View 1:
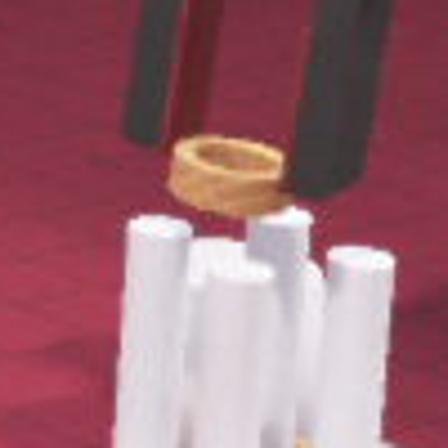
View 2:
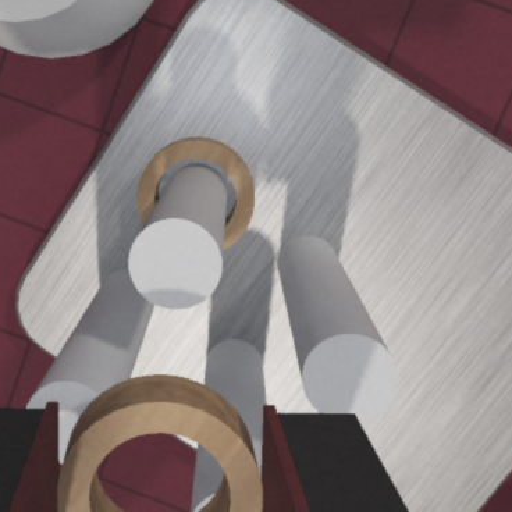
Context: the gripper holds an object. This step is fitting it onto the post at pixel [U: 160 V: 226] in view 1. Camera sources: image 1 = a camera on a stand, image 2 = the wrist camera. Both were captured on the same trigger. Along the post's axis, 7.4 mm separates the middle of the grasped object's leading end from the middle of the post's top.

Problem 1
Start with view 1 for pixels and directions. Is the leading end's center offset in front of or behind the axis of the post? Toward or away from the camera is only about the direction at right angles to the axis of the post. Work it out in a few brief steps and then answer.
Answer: View 1: leading end at (229, 196), post at (160, 226)
View 2: leading end at (160, 462), post at (68, 423)
Let g be the gap along the axis, d the offset away from view 1's camera, and s the offset to the right in view 1
s ≈ 10.5 mm
In view 1 it looks 5.8 mm out along the axis: 0.96 g + 0.29 d = 5.8
In view 2 it looks 10.3 mm across the axis (right is positive): -0.74 d + 0.67 s = 10.3
Solving: g = 7.4 mm, d = -4.4 mm
Answer: In front
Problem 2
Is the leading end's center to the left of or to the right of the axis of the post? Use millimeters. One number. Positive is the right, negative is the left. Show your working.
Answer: Leading end at (229, 196), post at (160, 226)
Gap along the axis ≈ 7.4 mm
Pushed straight on, it lands at (225, 241)
Its miss has a component of 66.1 px to the right
Scale that way ≈ 6.33 px/mm
Offset = 66.1 / 6.33 = 10.4 mm
Answer: 10.4
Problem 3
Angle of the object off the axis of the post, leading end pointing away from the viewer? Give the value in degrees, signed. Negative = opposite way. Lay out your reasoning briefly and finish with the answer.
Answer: If it were straight, the object would be seen about 73° from end-on
It's seen about 71° from end-on
Its tail end leans 73 - 71 = 2° toward the viewer, so its leading end points away from the viewer
Answer: 2
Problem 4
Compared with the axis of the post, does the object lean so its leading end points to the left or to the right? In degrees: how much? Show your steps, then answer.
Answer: Leading end at (229, 196)
10 mm back along its center line: (239, 138)
If it were straight, that would be at (233, 136)
The difference has a component of 5.6 px to the right
At about 6.42 px/mm, that's 5.6 / 6.42 = 0.9 mm
Its tail end leans asin(0.9 / 10) = 5° that way, so its leading end points to the left
Answer: 5° left
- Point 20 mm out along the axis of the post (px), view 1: (168, 107)
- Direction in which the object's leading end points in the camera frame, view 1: [-0.11, 0.97, 0.23]
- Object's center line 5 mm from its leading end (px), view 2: (159, 489)
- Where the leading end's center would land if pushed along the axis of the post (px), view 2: (166, 427)
